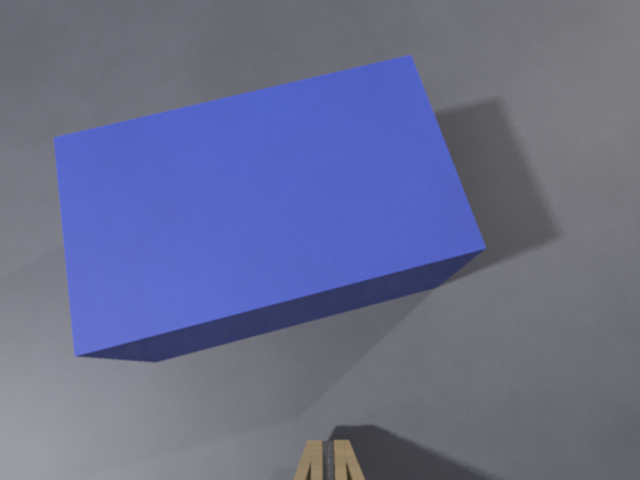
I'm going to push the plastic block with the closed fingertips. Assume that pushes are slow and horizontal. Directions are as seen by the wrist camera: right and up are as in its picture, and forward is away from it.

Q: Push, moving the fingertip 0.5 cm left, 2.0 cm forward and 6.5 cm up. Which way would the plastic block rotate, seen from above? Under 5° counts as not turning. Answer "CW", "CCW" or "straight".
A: CCW

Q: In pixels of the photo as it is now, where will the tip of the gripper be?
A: (313, 244)

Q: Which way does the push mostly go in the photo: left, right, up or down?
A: up

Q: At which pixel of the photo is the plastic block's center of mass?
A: (271, 223)

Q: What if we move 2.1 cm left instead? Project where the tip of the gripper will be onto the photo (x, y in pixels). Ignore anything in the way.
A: (262, 446)

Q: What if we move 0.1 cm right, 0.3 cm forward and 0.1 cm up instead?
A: (329, 441)

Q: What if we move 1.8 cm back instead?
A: (330, 475)

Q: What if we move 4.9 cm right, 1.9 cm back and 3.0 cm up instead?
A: (501, 369)
